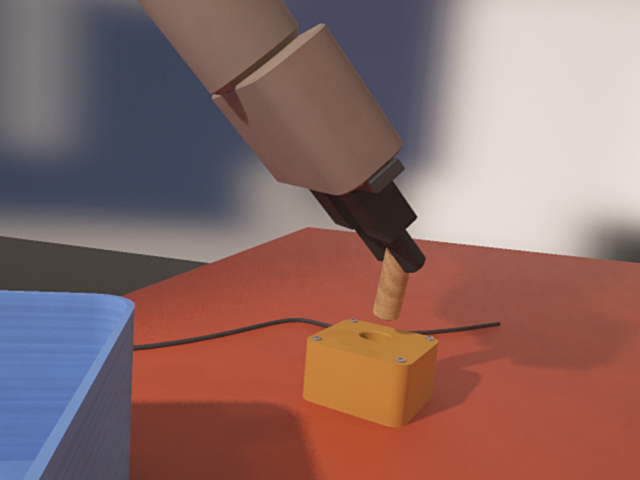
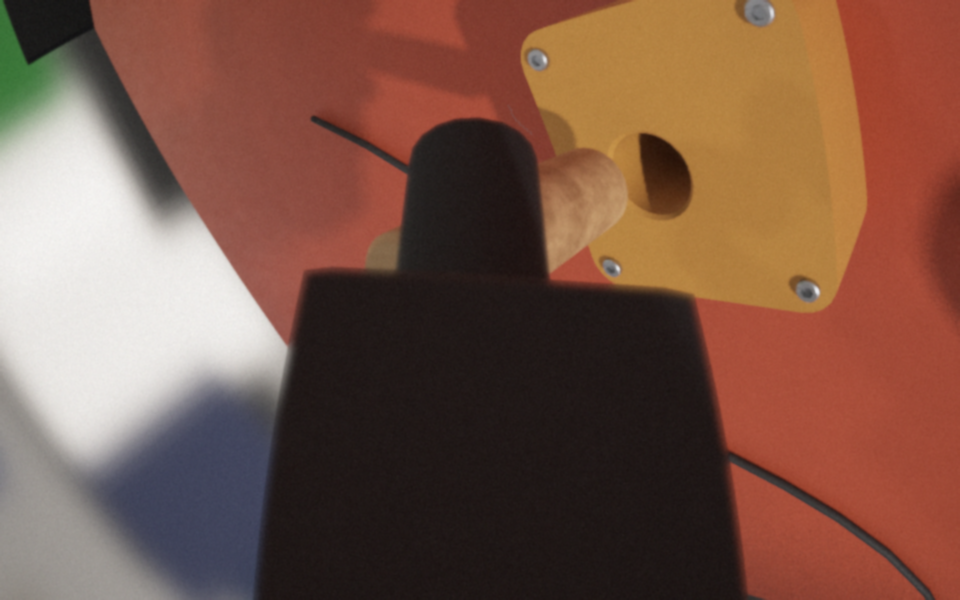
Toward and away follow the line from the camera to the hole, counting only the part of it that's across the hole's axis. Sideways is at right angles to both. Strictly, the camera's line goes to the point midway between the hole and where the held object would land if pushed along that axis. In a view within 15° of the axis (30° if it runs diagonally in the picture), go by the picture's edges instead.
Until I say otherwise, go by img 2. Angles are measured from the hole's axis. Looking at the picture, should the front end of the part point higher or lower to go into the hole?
higher

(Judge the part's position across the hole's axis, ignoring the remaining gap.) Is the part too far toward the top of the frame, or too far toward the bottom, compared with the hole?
Too far toward the top

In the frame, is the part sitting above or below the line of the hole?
Above

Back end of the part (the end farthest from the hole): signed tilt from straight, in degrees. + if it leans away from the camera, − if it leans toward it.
-15°

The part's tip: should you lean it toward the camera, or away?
toward

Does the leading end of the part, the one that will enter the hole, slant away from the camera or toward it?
away

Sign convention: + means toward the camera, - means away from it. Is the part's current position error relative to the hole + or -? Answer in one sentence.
The error is -.
